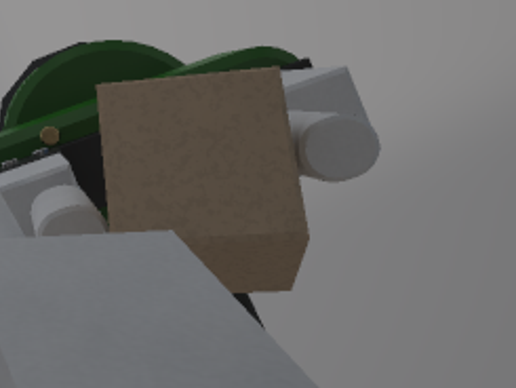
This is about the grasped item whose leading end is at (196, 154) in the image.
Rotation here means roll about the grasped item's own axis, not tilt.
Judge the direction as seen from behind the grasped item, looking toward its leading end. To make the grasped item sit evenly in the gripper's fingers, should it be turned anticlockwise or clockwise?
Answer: Clockwise
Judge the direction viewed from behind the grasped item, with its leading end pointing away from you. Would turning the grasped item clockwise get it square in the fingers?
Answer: Yes
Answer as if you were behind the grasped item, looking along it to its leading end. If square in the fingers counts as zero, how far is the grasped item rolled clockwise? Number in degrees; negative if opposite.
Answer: -16.0
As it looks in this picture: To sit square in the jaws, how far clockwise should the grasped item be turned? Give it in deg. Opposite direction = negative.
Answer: -16.0
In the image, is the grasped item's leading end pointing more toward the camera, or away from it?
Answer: Toward
